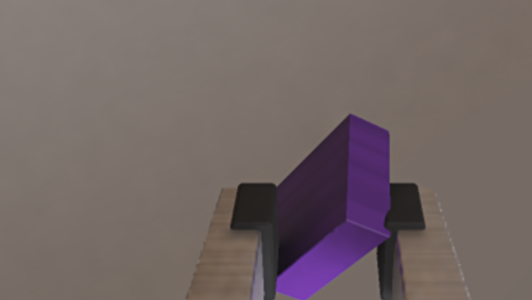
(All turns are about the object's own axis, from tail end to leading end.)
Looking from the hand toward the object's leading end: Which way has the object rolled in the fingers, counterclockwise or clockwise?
clockwise
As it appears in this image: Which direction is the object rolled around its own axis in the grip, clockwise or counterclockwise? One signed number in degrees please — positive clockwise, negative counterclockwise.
32
